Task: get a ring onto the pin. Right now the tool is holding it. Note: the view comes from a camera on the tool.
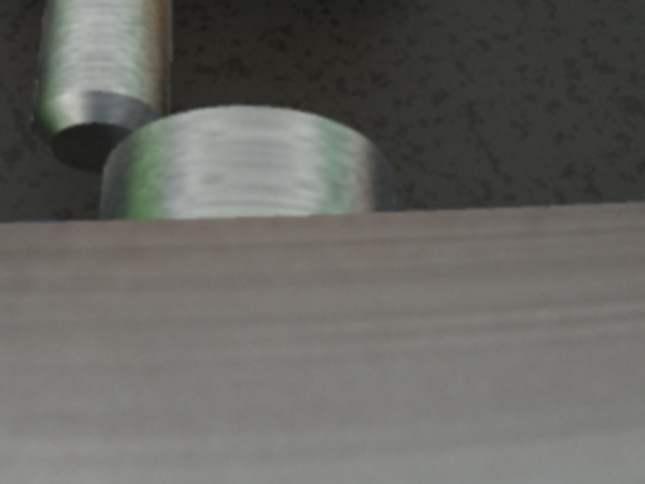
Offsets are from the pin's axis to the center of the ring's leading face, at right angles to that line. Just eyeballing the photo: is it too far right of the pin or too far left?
It's too far right.
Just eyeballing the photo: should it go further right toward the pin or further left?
It should go further left.
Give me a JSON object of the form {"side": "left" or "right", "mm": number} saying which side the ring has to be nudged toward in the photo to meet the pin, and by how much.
{"side": "left", "mm": 13.7}
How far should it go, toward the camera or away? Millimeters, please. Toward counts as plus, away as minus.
-2.8 mm
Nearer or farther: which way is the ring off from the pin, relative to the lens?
Nearer
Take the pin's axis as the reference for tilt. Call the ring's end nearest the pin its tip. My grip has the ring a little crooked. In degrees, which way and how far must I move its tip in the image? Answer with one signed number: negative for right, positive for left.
3°
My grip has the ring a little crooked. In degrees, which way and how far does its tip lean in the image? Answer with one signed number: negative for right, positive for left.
-3°
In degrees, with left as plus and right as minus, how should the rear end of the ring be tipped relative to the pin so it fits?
-3°
